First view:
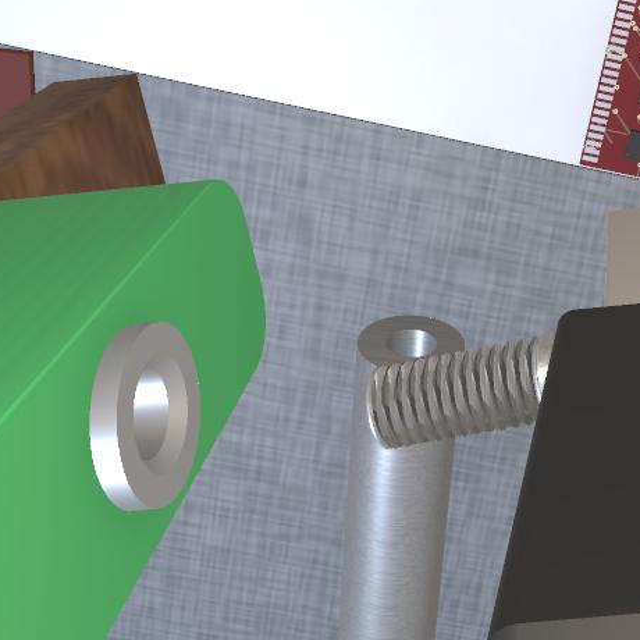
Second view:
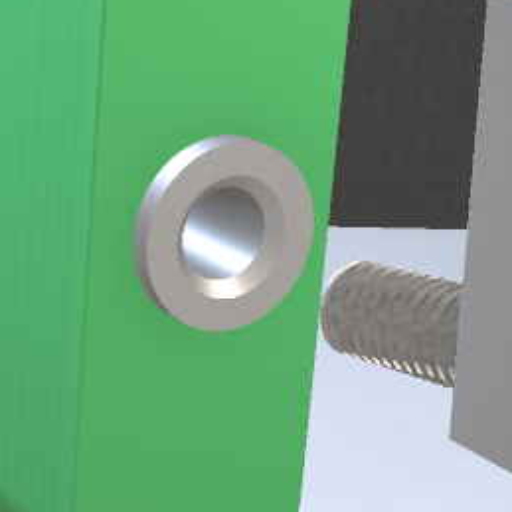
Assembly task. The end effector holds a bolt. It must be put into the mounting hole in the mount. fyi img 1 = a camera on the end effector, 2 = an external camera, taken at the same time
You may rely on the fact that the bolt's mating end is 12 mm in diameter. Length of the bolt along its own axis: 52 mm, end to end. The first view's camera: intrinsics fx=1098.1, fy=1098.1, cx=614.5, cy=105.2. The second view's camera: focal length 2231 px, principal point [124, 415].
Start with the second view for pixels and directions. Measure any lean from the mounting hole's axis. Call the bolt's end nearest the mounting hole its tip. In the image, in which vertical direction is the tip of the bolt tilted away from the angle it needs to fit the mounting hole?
Down
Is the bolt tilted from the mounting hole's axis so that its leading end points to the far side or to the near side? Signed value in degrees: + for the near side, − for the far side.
6
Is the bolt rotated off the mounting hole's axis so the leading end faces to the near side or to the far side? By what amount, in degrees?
6° to the near side
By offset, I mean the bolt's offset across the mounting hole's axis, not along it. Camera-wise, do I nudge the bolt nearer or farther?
farther
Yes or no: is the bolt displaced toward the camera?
Yes
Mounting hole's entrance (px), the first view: [161, 413]
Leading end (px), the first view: [382, 407]
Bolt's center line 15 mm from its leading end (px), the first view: [481, 389]
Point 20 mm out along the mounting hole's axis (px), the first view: [299, 400]
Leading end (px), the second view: [353, 306]
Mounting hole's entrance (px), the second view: [231, 237]
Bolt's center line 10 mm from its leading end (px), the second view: [413, 323]
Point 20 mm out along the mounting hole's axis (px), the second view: [316, 279]
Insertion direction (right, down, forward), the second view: [-0.49, -0.32, 0.81]
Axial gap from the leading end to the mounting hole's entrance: 31 mm
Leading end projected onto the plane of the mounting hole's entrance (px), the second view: [216, 238]
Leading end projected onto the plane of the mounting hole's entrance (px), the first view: [165, 427]
